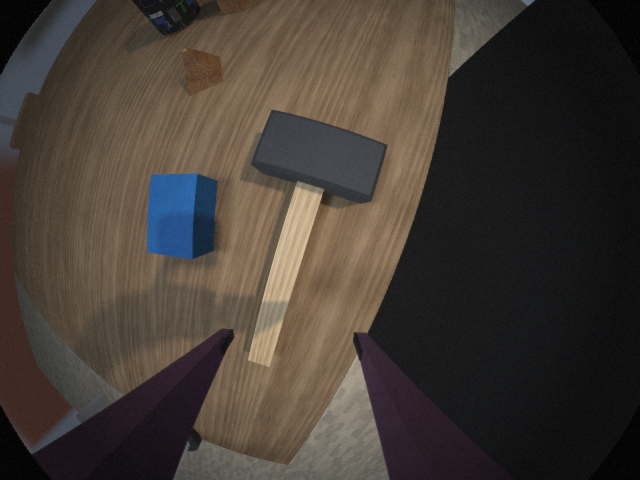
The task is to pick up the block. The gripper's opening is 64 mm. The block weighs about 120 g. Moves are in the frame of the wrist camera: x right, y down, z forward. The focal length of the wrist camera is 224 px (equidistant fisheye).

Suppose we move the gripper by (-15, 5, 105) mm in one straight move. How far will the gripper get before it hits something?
About 97 mm

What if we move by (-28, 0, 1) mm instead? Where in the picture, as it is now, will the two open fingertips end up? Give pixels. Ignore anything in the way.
(191, 326) and (299, 335)

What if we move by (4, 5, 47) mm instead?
(262, 315) and (349, 316)
